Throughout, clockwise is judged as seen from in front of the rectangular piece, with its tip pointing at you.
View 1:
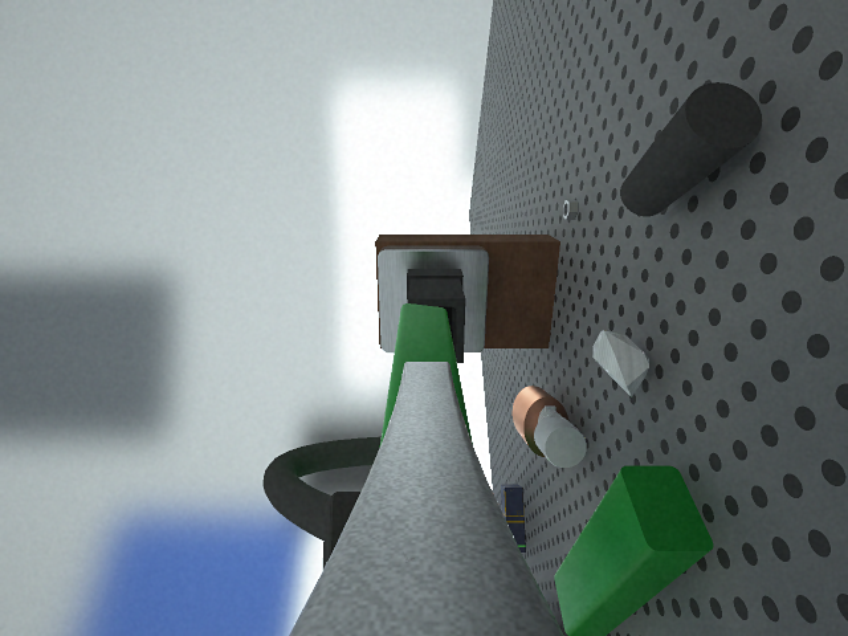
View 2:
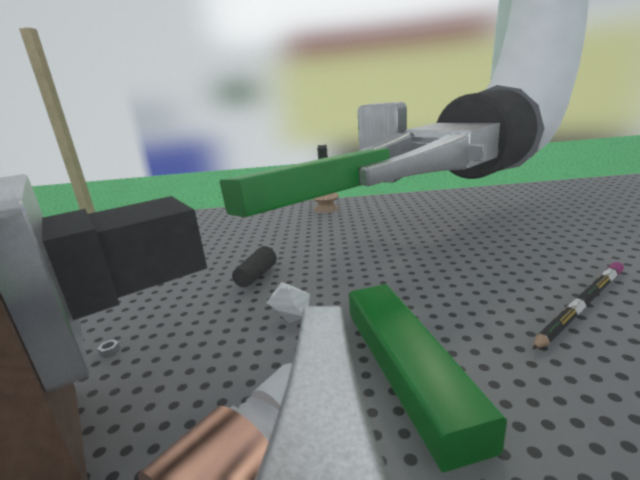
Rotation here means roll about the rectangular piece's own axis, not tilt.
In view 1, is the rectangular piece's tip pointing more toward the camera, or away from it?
Away

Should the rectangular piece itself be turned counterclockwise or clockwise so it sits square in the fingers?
Clockwise

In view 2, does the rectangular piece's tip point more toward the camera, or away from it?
Toward
